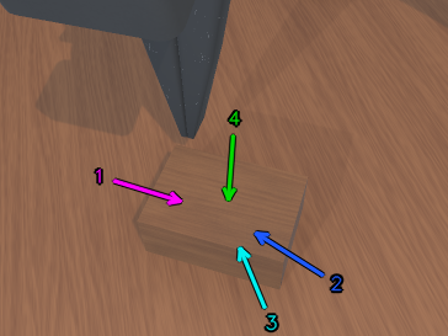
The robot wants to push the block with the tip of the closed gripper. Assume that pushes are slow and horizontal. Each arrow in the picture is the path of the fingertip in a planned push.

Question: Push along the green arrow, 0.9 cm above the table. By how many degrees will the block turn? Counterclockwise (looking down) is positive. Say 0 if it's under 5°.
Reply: 0
